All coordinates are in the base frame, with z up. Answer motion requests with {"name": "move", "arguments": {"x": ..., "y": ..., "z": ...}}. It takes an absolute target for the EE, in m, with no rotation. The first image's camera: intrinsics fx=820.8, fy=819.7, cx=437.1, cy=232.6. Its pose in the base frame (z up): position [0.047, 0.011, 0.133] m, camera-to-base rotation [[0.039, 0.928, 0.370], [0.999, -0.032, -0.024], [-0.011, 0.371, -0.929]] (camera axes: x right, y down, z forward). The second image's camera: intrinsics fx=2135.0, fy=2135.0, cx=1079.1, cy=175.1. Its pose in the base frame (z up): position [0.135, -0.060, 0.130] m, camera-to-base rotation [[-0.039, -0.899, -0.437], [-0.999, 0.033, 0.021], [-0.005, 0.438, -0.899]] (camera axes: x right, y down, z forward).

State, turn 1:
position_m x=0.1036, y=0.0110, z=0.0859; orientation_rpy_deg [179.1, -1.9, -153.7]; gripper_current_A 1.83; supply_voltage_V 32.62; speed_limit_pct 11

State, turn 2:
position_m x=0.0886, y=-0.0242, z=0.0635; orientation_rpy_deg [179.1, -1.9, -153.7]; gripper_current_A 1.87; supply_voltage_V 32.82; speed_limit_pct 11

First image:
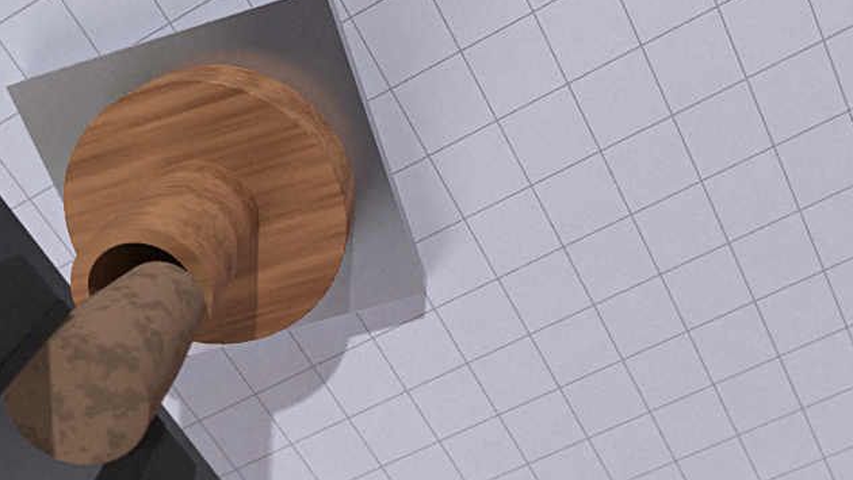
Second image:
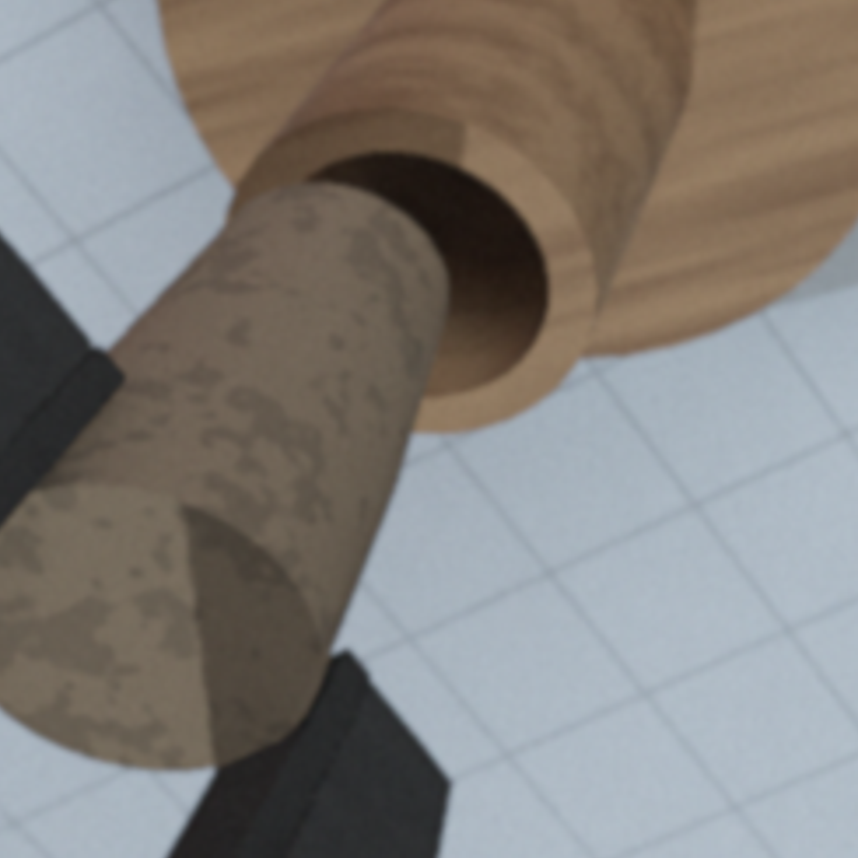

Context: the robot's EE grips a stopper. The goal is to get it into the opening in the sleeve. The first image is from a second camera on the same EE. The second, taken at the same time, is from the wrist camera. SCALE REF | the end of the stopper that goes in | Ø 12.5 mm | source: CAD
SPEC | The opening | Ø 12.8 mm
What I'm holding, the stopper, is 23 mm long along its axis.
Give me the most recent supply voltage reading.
32.82 V
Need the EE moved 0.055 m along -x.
{"name": "move", "arguments": {"x": 0.0336, "y": -0.0242, "z": 0.0635}}
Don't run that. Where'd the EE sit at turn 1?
x=0.1036, y=0.0110, z=0.0859
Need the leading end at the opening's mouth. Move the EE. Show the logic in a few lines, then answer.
Now at x=0.0886, y=-0.0242, z=0.0635
Move by x=-0.0007, y=-0.0029, z=-0.0016
x: 0.0886 - 0.0007 = 0.0879
y: -0.0242 - 0.0029 = -0.0271
z: 0.0635 - 0.0016 = 0.0619
Final answer: {"name": "move", "arguments": {"x": 0.0879, "y": -0.0271, "z": 0.0619}}
